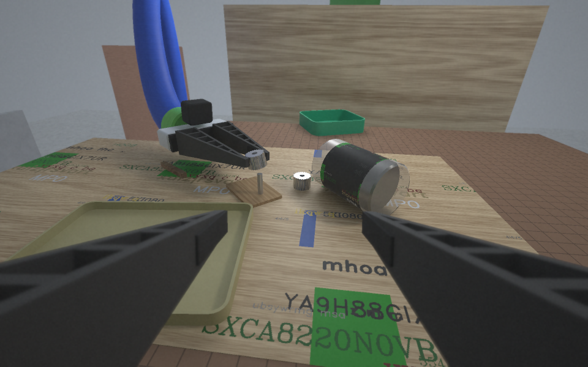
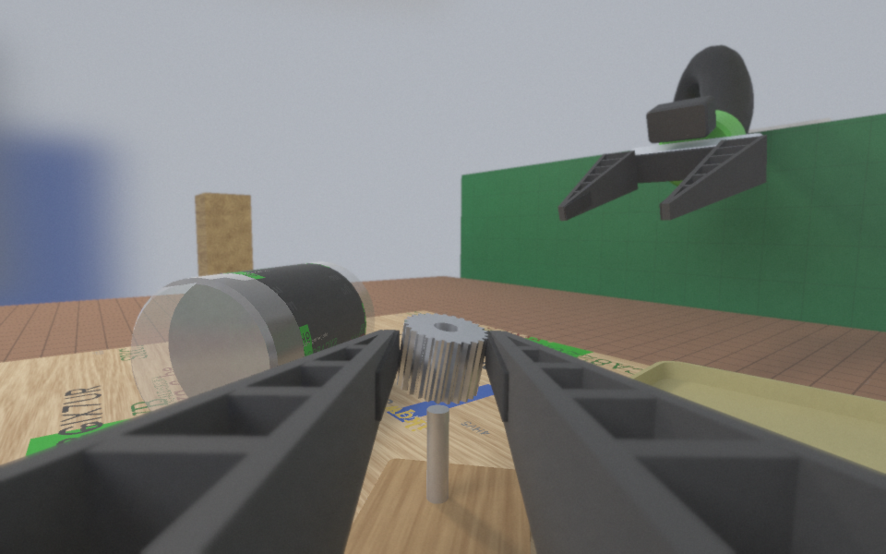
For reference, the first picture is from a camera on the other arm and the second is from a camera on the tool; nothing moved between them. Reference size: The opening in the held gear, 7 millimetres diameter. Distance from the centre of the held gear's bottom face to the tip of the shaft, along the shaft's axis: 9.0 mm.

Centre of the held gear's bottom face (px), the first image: (257, 165)
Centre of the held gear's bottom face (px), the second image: (436, 383)
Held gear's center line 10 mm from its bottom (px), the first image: (255, 158)
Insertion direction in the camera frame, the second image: [-0.01, 1.00, 0.10]
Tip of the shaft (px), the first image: (259, 173)
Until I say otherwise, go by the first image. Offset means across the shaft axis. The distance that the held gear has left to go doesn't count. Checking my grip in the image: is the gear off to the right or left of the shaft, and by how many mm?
Left, 1.8 mm
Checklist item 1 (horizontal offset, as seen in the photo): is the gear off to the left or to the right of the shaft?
Left
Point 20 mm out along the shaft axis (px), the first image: (259, 158)
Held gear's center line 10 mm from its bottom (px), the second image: (442, 349)
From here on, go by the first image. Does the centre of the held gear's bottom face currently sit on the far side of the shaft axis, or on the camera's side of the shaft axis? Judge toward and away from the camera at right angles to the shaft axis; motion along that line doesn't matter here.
Far side
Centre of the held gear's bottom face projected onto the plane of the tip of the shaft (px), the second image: (436, 414)
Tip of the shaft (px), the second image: (438, 409)
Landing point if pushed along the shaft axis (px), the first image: (258, 172)
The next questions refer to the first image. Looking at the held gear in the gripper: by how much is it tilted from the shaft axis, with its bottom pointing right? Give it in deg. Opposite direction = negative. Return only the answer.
11.1
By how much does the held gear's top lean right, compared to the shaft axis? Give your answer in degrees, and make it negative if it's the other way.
-11.1
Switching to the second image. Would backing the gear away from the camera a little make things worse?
No
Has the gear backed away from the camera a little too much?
No
